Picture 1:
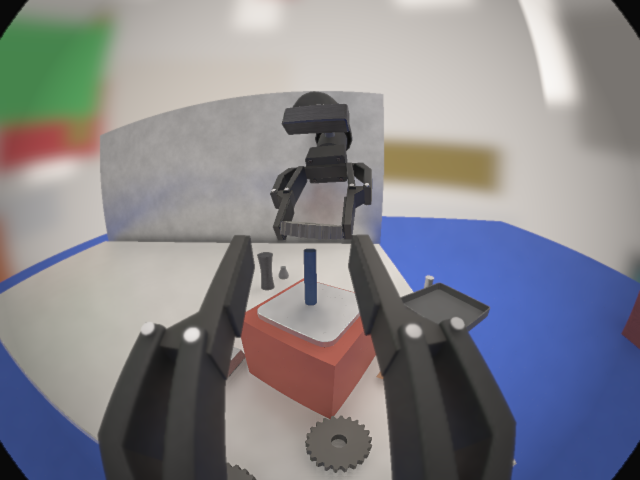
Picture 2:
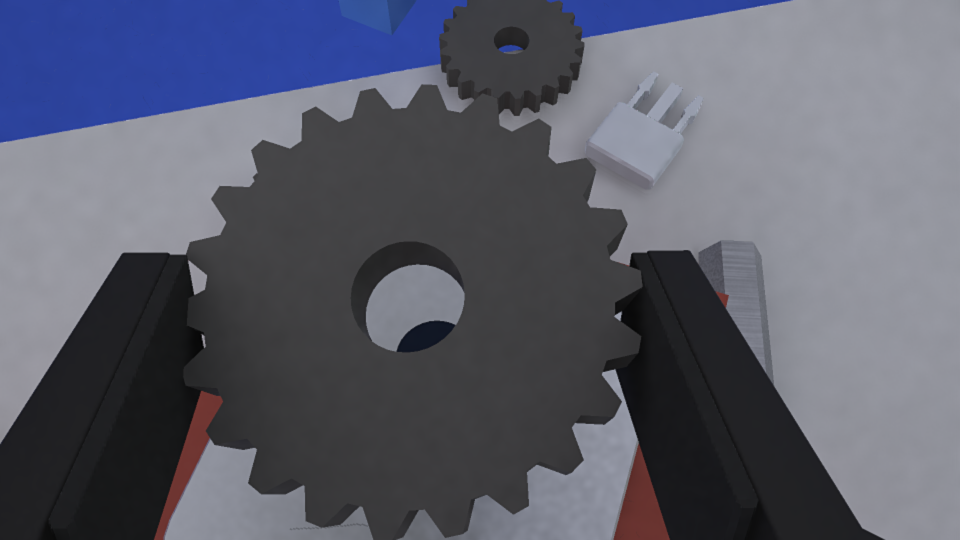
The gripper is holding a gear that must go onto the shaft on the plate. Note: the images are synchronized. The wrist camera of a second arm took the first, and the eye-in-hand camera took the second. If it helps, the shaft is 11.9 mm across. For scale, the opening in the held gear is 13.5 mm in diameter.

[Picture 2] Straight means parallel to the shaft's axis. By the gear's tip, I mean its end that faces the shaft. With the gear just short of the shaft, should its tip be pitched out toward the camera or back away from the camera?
Out toward the camera

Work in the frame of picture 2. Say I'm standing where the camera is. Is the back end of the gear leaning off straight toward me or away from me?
Toward

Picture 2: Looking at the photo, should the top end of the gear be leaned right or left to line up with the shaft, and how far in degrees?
Right, 4°

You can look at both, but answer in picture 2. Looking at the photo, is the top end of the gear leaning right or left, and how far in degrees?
Left, 4°

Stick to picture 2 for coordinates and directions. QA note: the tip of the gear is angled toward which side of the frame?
Right

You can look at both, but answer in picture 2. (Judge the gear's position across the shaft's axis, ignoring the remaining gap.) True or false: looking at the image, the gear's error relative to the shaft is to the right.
False

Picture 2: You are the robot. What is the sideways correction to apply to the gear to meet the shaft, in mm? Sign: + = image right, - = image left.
+1.6 mm

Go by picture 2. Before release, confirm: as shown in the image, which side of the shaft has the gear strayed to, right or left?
Left

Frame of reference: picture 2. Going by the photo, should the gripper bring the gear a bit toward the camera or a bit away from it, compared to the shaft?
A bit toward the camera, 1.2 mm.
